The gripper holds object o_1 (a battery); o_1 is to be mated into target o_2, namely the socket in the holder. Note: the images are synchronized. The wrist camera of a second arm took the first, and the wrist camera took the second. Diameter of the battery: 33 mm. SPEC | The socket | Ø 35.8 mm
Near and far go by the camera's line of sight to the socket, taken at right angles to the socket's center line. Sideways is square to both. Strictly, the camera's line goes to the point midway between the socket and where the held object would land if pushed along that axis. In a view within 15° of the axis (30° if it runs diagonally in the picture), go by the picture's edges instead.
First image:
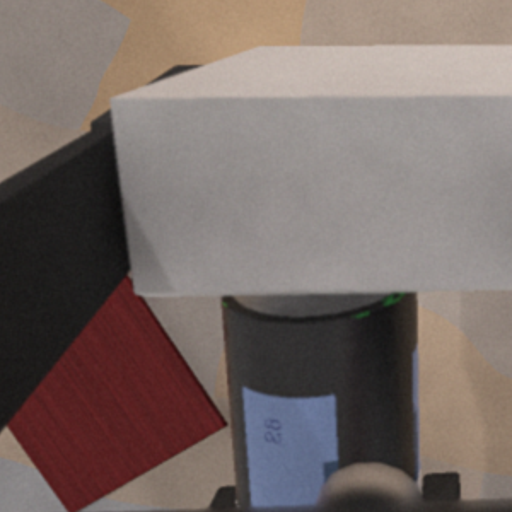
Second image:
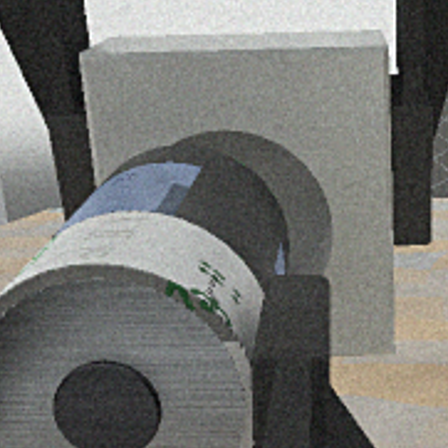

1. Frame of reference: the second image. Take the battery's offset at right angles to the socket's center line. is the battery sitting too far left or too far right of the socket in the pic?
too far left
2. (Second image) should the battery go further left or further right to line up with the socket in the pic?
further right
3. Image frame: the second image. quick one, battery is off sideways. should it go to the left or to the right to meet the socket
to the right
